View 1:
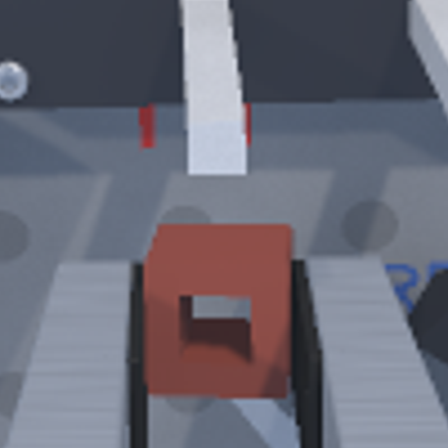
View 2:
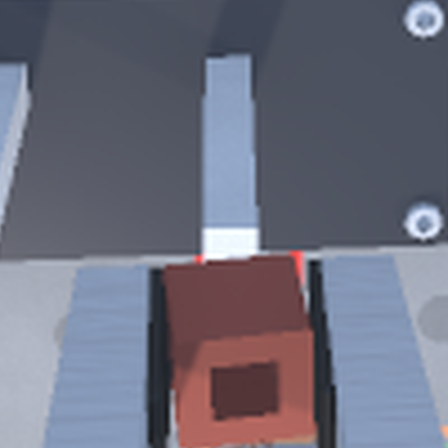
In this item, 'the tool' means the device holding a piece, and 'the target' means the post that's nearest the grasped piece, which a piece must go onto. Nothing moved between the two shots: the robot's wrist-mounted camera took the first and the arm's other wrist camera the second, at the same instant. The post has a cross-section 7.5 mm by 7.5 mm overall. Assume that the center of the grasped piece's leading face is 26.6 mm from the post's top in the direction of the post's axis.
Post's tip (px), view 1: [217, 148]
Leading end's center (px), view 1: [225, 287]
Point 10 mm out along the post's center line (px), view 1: [219, 177]
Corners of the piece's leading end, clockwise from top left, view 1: [157, 222], [292, 223], [292, 351], [160, 348]
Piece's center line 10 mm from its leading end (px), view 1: [219, 315]
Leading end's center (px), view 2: [229, 309]
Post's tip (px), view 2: [231, 252]
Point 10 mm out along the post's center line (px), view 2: [231, 290]
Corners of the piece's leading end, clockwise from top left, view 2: [161, 264], [293, 250], [295, 352], [167, 367]
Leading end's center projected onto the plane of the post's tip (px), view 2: [228, 205]
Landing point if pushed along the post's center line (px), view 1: [218, 198]
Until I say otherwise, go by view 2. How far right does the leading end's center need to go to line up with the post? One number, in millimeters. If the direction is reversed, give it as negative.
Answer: 0
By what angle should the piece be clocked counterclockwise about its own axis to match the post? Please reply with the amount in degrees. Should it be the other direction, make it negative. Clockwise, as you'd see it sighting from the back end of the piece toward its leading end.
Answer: 0
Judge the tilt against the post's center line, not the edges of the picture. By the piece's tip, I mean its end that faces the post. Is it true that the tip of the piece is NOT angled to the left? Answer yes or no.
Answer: no
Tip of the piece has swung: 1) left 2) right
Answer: 1
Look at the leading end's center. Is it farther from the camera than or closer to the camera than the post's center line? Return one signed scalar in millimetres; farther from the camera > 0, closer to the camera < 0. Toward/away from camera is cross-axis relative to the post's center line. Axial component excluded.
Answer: -7
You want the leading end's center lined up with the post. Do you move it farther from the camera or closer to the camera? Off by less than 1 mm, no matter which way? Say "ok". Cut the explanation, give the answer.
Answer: Farther
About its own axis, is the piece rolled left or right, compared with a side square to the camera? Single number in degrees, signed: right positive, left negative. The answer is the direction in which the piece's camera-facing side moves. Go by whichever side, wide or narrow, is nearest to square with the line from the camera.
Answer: 7
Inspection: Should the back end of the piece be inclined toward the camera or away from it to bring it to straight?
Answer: The back end should be inclined 8° toward the camera.
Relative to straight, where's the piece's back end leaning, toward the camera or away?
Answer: It's leaning away from the camera.
